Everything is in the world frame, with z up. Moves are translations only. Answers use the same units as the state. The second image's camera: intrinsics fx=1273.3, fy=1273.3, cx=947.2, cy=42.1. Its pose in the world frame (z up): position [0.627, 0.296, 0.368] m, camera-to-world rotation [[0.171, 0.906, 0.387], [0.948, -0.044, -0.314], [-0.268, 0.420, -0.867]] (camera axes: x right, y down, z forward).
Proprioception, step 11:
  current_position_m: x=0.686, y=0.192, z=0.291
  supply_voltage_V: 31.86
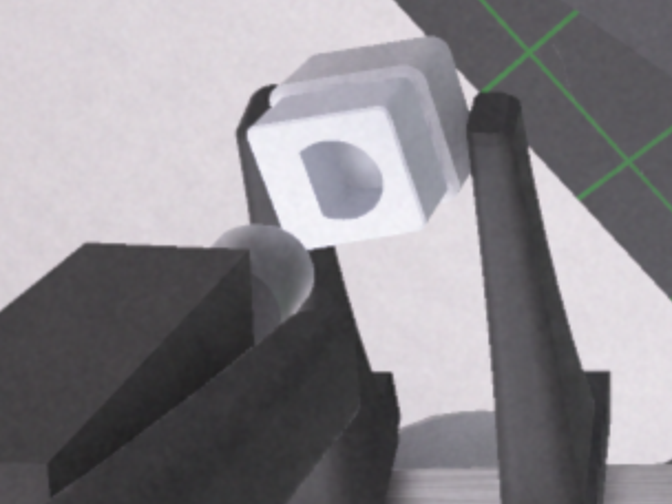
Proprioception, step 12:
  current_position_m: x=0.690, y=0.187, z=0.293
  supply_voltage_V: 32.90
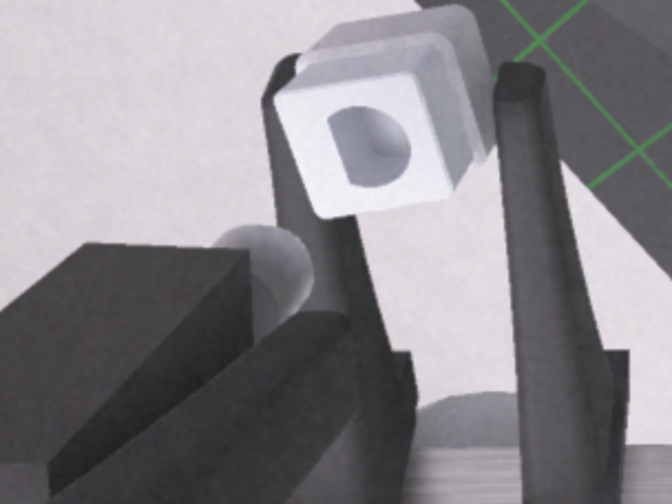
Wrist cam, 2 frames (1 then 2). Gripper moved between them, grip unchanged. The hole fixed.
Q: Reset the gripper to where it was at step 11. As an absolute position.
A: x=0.686, y=0.192, z=0.291
